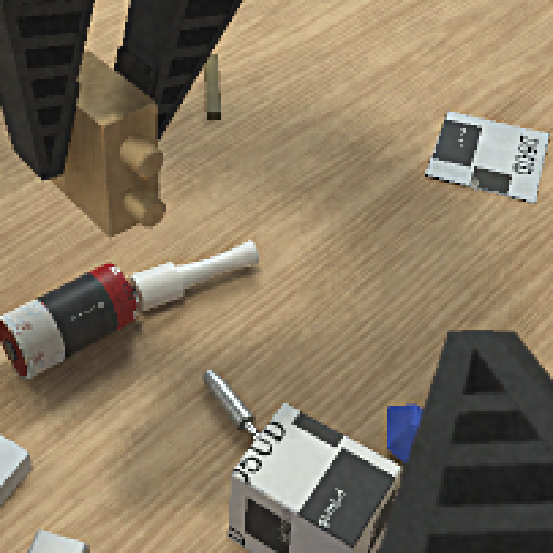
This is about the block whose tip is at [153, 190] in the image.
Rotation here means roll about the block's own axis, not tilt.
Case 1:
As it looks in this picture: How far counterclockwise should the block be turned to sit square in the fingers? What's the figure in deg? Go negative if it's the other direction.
-14

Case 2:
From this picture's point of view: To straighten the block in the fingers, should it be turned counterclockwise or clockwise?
clockwise

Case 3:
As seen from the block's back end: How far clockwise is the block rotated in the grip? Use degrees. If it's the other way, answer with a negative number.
14
